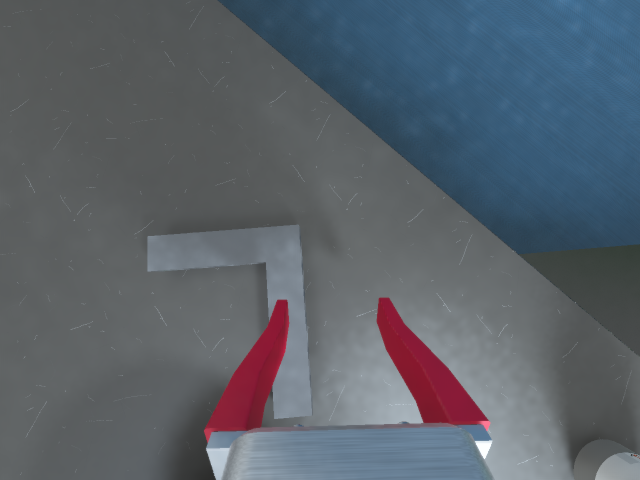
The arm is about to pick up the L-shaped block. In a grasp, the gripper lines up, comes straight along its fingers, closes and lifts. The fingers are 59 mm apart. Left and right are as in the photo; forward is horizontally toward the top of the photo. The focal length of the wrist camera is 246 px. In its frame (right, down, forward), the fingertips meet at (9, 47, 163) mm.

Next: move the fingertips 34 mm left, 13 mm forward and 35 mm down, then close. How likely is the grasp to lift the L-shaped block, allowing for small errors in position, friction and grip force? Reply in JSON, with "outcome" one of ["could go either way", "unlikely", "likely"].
{"outcome": "likely"}

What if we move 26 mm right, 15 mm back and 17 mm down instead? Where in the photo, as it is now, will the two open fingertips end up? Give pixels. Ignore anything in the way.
(327, 330) and (408, 328)

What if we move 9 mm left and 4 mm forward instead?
(275, 305) and (364, 303)

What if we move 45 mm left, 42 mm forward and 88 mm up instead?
(117, 224) and (300, 221)

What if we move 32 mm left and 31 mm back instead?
(237, 361) and (329, 359)
